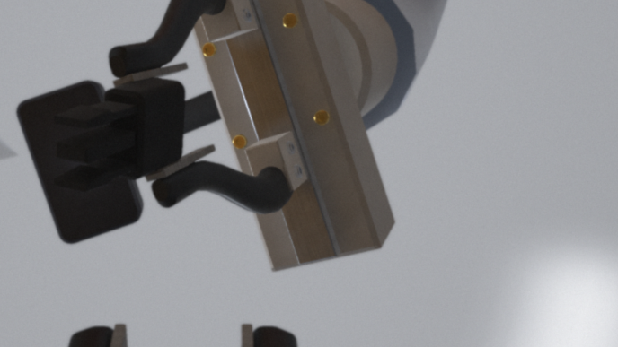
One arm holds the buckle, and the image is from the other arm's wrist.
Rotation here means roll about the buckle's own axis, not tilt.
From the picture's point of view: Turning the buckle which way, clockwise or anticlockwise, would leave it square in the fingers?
anticlockwise
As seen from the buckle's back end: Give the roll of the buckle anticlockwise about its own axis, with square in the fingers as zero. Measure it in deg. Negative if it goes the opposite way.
24
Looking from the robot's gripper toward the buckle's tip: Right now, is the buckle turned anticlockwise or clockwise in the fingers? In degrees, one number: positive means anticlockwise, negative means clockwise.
24
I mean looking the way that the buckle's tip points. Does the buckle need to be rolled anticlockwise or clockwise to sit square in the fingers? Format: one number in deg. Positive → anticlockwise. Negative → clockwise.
-24
